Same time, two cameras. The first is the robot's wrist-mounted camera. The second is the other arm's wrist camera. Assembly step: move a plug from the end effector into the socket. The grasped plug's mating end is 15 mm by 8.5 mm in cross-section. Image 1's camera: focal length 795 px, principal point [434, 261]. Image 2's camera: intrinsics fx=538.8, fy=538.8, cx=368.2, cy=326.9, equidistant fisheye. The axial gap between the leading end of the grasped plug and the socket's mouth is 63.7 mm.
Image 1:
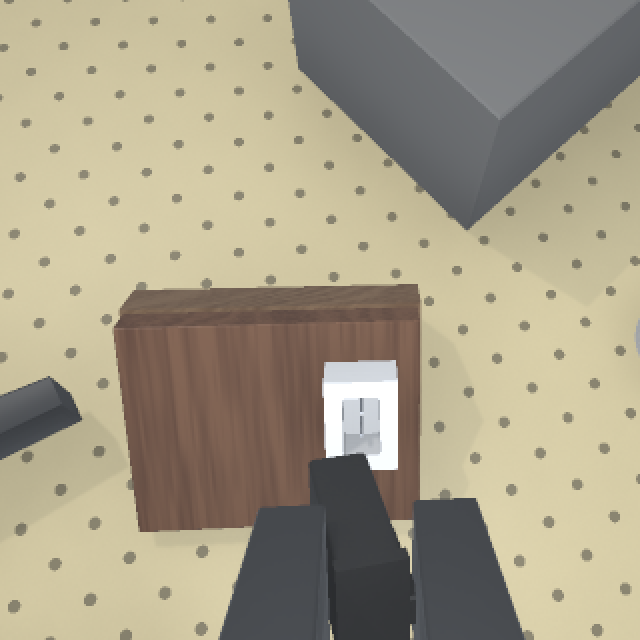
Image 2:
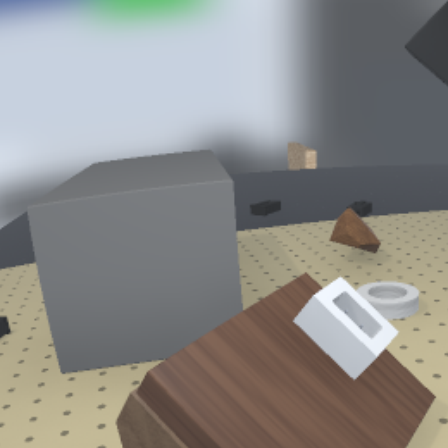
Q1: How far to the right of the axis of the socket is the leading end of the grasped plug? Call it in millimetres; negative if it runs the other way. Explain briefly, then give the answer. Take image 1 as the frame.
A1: Tip at [338, 498], socket at [361, 427]
Gap along the axis ≈ 63.7 mm
Pushed straight in, it lands at [345, 327]
Its miss has a component of 17.4 px to the left
Scale that way ≈ 4.38 px/mm
Offset = 17.4 / 4.38 = 4.0 mm
=> -4.0
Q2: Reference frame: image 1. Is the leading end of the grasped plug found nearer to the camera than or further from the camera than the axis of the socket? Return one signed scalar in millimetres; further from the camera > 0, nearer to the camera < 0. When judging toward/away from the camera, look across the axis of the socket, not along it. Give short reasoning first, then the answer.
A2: Image 1: tip at [338, 498], socket at [361, 427]
Image 2: tip at [430, 69], socket at [358, 314]
Let g be the gap along the axis, d the offset away from image 1's camera, and s the offset to the right in image 1
s ≈ -4.0 mm
In image 1 it looks 10.3 mm out along the axis: 0.51 g + 0.86 d + 0.02 s = 10.3
In image 2 it looks 53.1 mm out along the axis: 0.85 g - 0.05 d + 0.53 s = 53.1
Solving: g = 63.5 mm, d = -25.6 mm
=> -25.6
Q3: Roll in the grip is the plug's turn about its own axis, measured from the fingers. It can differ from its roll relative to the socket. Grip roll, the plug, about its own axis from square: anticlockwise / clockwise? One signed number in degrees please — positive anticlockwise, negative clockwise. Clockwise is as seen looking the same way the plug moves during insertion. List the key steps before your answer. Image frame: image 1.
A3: Across its tip, its midline runs from [309, 503] to [366, 493]
Square in the fingers, that would run from [309, 503] to [366, 493]
So it's rolled about 0°
=> 0
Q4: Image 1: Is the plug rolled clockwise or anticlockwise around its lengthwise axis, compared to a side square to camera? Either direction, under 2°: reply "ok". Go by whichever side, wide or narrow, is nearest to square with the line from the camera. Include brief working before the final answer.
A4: Across its tip, its midline runs from [309, 503] to [366, 493]
Square to the camera, that would run from [310, 507] to [365, 488]
So it's rolled about 12° clockwise
=> clockwise
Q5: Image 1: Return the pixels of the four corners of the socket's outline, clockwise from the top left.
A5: [341, 399], [379, 397], [380, 454], [343, 456]
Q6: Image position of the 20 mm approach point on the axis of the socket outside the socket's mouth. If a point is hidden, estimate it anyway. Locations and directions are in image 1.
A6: [361, 476]
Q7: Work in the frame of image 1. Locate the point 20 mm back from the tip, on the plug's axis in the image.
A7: [366, 592]
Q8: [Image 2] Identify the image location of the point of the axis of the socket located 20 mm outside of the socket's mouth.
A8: [401, 266]
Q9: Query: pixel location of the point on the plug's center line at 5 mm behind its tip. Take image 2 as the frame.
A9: [444, 54]
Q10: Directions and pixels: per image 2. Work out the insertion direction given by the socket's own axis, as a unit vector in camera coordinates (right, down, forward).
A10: [-0.58, 0.62, 0.54]
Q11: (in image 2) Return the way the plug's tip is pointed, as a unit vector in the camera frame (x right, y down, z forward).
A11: [-0.65, 0.66, 0.36]
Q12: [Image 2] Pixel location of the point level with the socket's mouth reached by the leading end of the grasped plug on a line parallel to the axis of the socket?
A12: [287, 255]
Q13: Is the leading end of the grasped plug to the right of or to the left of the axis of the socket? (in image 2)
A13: left
